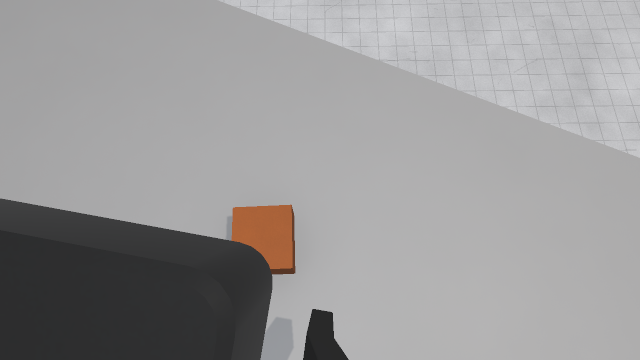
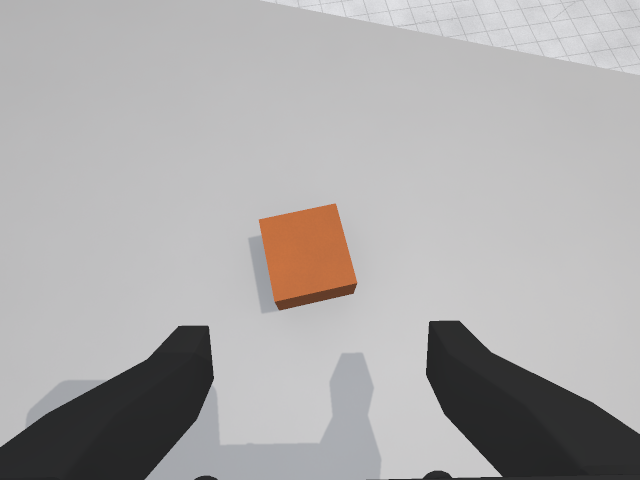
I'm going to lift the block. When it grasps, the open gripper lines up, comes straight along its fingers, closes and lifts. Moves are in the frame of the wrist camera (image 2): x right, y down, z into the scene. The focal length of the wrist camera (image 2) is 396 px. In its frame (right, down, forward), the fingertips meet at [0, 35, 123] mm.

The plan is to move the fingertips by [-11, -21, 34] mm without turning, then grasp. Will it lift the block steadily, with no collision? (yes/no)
no

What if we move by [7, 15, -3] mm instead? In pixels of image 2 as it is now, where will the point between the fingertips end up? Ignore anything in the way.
[344, 403]

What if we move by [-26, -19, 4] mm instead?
[237, 287]

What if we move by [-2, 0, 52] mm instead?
[314, 318]

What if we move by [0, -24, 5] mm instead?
[319, 271]
